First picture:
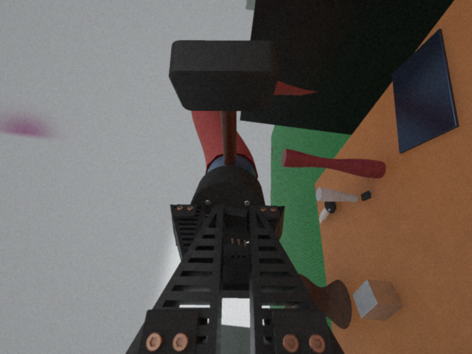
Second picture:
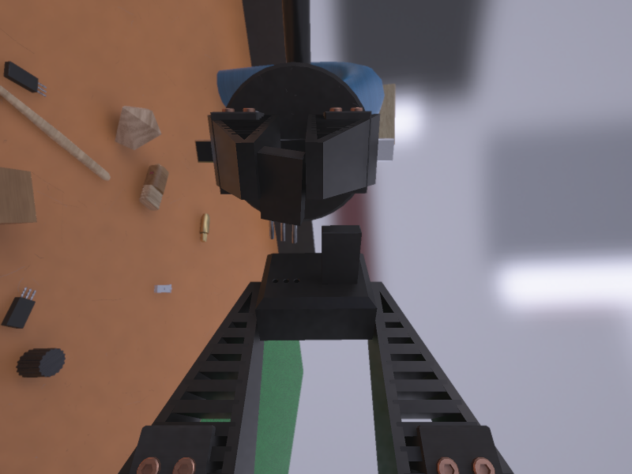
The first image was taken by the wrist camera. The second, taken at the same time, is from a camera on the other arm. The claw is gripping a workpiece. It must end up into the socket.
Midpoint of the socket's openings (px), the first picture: (238, 256)
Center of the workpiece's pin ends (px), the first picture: (238, 243)
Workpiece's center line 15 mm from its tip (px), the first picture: (237, 227)
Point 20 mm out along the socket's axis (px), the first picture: (238, 240)
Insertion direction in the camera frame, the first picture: [0.00, 0.70, 0.71]
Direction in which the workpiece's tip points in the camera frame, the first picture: [0.06, 0.76, 0.64]
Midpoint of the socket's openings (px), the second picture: (286, 280)
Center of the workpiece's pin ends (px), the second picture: (283, 240)
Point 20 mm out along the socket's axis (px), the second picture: (282, 228)
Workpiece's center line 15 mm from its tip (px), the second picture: (282, 196)
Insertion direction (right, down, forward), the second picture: [0.00, 0.85, 0.53]
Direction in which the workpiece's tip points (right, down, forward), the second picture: [-0.06, 0.80, 0.60]
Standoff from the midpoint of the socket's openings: 15.9 mm
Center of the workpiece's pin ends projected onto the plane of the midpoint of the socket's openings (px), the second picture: (286, 280)
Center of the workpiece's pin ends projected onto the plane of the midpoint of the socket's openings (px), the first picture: (238, 256)

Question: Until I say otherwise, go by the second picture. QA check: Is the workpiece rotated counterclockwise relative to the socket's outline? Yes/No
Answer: No

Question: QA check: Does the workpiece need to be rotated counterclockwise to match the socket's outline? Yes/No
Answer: Yes

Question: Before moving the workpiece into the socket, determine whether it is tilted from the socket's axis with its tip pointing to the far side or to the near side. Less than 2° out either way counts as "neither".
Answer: Far side

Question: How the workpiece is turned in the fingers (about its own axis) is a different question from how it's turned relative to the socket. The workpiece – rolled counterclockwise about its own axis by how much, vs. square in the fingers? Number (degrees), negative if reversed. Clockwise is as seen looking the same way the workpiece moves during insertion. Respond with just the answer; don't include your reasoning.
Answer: -13

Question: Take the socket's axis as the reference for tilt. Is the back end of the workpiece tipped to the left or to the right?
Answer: right

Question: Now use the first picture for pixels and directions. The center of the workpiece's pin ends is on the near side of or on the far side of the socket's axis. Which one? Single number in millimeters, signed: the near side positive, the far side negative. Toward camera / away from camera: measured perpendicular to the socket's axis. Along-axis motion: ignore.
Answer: +0.1

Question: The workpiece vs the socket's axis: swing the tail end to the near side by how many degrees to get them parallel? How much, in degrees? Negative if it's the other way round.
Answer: +5

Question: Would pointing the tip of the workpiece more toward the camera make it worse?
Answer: Yes
